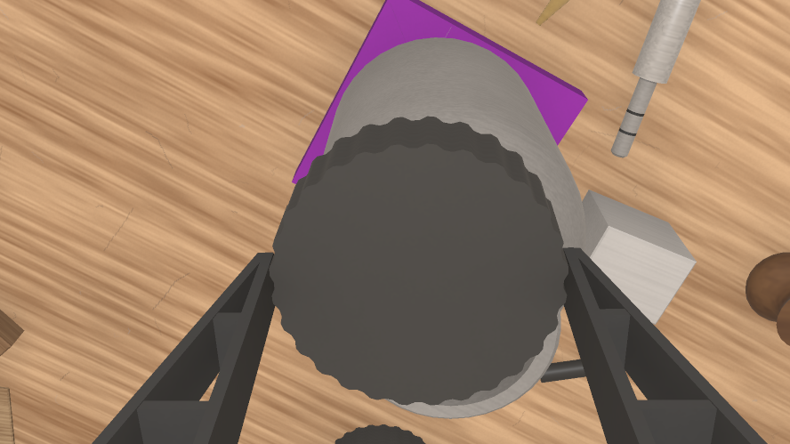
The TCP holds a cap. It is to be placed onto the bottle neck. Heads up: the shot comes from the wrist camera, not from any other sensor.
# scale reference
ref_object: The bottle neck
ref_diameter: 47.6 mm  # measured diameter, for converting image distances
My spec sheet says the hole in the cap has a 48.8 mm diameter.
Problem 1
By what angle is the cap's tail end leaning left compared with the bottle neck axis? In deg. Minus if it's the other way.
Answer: 1

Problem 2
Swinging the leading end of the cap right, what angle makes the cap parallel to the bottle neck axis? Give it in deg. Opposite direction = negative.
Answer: -1

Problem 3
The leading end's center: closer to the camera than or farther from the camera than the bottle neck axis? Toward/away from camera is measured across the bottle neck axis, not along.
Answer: closer

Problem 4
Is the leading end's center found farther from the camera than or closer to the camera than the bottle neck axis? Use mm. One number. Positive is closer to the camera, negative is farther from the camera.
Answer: 24.4

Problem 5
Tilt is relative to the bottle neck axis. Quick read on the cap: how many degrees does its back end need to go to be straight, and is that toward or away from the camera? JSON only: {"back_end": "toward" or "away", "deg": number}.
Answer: {"back_end": "toward", "deg": 2}

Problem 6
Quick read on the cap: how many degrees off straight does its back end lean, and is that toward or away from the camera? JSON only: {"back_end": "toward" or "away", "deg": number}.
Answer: {"back_end": "away", "deg": 2}
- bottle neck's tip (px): [451, 332]
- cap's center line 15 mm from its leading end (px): [416, 284]
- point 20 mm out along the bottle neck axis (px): [456, 383]
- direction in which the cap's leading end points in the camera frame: [0.09, -0.45, 0.89]
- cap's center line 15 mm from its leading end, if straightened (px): [418, 282]
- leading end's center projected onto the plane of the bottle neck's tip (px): [417, 231]
